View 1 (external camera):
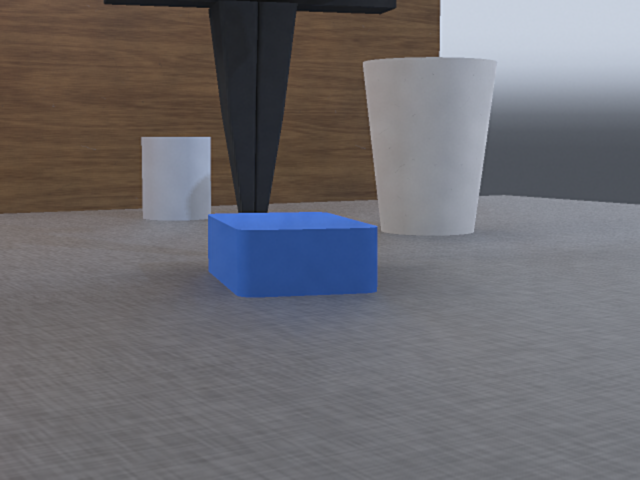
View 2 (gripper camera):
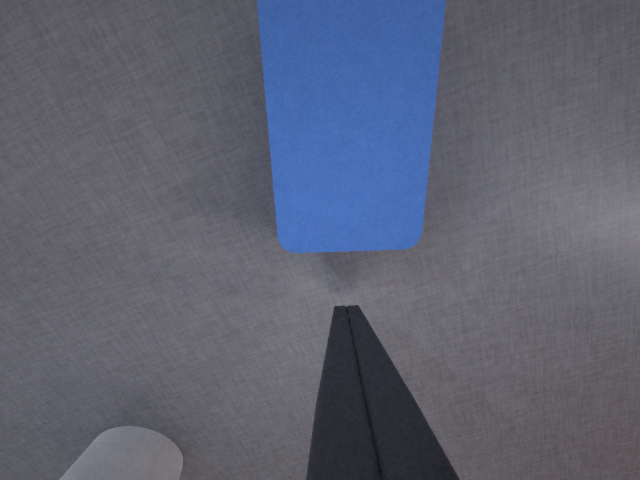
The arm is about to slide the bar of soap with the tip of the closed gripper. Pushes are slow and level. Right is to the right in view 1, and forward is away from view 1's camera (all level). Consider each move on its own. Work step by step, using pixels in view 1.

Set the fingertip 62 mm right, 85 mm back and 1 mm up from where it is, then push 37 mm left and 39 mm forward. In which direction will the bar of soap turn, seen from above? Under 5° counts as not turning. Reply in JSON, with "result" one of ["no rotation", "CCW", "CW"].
Center of mass: [286, 250]
Path: [408, 240] to [308, 230]
Looking along the push, its line passes 21 mm right of the center of mass.
Pushing on the right turns it counterclockwise.
Answer: {"result": "CCW"}

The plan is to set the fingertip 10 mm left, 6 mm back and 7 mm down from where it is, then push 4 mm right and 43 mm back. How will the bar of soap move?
Center of mass: [286, 250]
Path: [229, 240] to [230, 251]
Looking along the push, its line passes 21 mm right of the center of mass.
Pushing on the right turns it counterclockwise.
Answer: It slides, and turns counterclockwise by about 10° (seen from above).
